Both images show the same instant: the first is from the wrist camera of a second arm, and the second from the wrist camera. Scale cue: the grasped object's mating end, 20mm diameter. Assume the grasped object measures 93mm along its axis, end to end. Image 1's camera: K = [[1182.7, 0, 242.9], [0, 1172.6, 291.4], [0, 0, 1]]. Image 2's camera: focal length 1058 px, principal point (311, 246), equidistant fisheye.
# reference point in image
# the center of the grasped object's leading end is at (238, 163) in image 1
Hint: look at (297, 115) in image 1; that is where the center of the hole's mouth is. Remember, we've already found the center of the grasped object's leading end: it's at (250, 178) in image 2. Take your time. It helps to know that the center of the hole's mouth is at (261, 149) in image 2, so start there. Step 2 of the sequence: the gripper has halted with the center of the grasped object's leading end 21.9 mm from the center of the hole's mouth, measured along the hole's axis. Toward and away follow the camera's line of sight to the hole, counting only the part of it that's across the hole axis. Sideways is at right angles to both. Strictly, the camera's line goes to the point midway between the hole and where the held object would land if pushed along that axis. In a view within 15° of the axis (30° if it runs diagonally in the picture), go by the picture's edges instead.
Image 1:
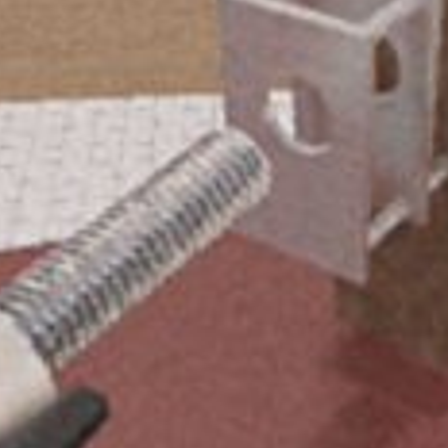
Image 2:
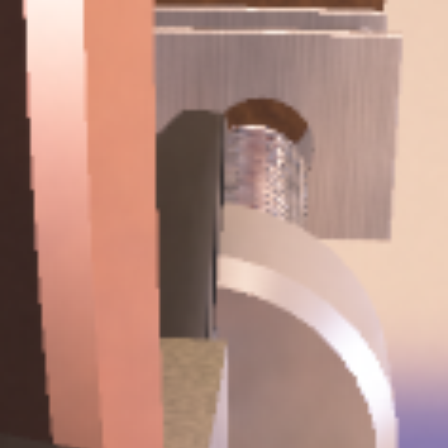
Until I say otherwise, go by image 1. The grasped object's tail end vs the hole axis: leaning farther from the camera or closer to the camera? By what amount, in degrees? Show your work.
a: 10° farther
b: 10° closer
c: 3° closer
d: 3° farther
If it were straight, the grasped object would be seen about 50° from end-on
It's seen about 53° from end-on
Its tail end leans 53 - 50 = 3° farther from the camera, so its tip points closer to the camera
Final answer: d
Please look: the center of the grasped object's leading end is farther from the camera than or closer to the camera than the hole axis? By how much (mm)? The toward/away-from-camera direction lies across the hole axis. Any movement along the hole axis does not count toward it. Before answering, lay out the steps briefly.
Image 1: tip at (238, 163), hole at (297, 115)
Image 2: tip at (250, 178), hole at (261, 149)
Let g be the gap along the axis, d the offset away from image 1's camera, and s the offset downward in image 1
s ≈ 0.3 mm
In image 1 it looks 17.1 mm out along the axis: 0.73 g + 0.68 d = 17.1
In image 2 it looks 5.2 mm out along the axis: 0.27 g - 0.62 d + 0.73 s = 5.2
Solving: g = 22.0 mm, d = 1.5 mm
Final answer: Farther, 1.5 mm
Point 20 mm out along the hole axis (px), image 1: (246, 155)
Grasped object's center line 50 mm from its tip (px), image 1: (83, 286)
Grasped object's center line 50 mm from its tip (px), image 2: (227, 284)
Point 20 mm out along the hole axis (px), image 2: (259, 180)
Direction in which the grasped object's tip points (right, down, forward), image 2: [0.01, -0.33, 0.94]
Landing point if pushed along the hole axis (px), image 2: (253, 144)
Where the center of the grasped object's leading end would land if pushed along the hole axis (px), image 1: (294, 119)
